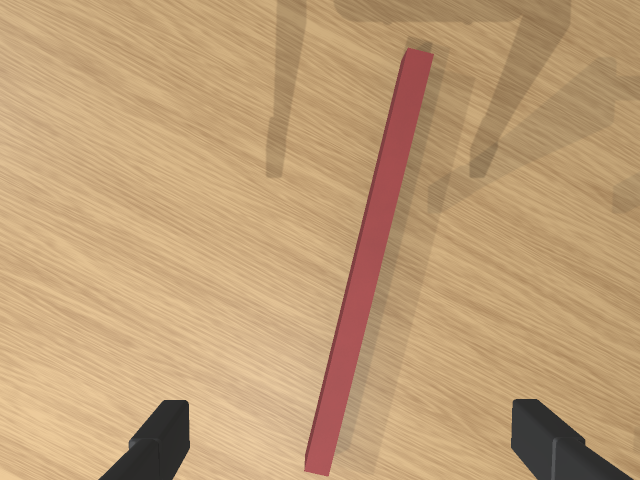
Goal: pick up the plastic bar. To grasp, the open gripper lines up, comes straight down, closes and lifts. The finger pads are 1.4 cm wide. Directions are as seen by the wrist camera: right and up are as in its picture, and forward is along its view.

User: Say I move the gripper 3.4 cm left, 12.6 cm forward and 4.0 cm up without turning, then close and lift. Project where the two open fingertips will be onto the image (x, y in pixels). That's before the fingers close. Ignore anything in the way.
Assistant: (205, 266) and (359, 266)

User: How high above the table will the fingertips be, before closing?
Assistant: 0.7 cm

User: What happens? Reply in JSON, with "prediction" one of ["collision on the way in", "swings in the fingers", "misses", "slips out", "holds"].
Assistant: {"prediction": "collision on the way in"}

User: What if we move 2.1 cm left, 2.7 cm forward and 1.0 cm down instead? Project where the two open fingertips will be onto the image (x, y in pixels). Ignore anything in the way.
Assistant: (160, 416) and (420, 415)

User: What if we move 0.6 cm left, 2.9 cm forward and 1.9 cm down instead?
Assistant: (199, 437) and (456, 437)
